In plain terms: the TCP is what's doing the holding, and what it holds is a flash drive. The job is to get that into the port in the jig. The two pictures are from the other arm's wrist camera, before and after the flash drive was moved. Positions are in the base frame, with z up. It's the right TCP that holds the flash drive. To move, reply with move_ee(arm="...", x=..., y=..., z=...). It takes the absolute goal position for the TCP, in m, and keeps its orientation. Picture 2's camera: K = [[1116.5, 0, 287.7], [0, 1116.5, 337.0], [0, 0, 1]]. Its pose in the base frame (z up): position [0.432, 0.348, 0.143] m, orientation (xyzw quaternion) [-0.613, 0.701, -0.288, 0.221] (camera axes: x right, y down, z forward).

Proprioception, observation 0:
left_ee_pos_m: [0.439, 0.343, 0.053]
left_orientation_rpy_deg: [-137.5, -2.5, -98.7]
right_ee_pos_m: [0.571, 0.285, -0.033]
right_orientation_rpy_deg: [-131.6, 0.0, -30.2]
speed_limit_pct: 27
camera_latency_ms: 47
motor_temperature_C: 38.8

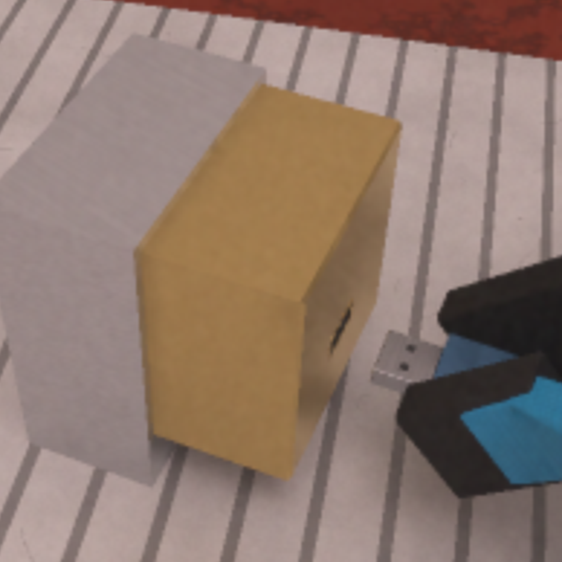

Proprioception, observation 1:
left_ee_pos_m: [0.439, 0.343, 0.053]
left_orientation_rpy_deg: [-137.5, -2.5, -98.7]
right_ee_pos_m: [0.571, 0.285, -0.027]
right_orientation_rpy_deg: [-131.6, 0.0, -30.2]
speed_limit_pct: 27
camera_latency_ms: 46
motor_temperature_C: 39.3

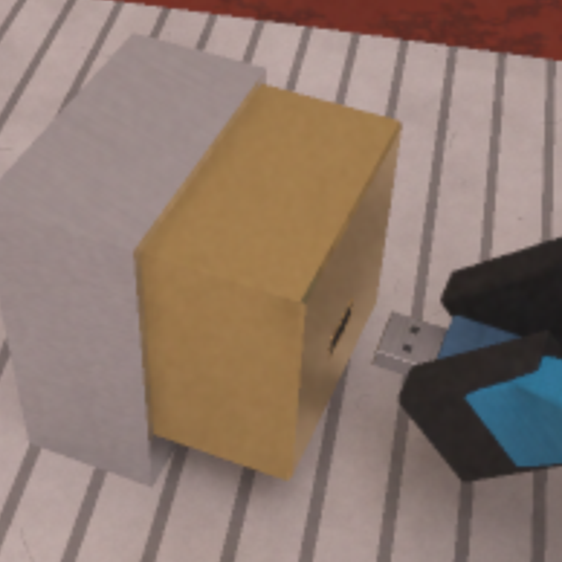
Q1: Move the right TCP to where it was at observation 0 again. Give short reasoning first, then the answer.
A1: Now at [0.571, 0.285, -0.027]
Move by [0.000, 0.000, -0.006]
x: 0.571 + 0.000 = 0.571
y: 0.285 + 0.000 = 0.285
z: -0.027 - 0.006 = -0.033
Answer: move_ee(arm="right", x=0.571, y=0.285, z=-0.033)
